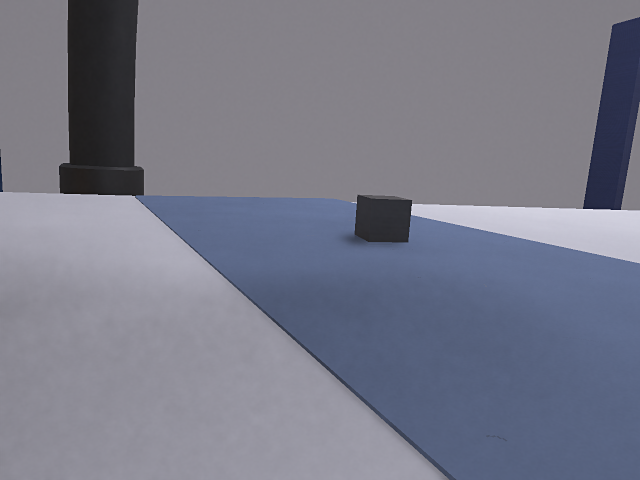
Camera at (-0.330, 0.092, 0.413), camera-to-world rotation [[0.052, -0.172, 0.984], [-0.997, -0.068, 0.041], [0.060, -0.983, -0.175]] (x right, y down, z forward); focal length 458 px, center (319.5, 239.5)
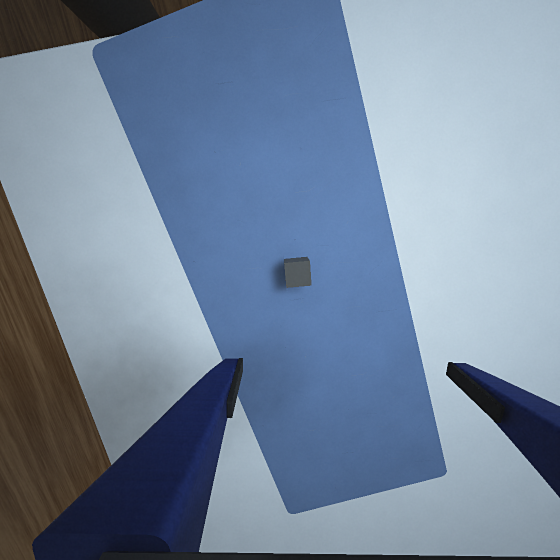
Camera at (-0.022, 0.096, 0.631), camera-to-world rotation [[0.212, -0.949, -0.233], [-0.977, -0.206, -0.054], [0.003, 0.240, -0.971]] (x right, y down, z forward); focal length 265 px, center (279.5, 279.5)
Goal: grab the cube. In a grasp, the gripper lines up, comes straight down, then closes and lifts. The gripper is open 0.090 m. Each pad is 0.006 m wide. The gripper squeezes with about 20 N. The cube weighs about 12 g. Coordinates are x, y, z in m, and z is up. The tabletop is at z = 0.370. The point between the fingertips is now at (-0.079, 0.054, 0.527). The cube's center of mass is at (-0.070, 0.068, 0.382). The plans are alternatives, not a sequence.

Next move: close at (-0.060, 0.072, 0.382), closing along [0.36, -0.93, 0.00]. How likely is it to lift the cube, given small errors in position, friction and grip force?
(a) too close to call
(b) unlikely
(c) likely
c

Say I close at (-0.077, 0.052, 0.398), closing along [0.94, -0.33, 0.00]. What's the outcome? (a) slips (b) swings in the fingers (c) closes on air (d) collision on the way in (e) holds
c

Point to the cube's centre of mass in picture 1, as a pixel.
(382, 217)

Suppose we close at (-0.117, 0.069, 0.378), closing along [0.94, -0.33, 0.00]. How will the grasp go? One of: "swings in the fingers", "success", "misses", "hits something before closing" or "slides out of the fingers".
hits something before closing

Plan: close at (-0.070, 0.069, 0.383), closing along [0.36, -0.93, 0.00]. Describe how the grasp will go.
It's held firmly, and lifts cleanly.
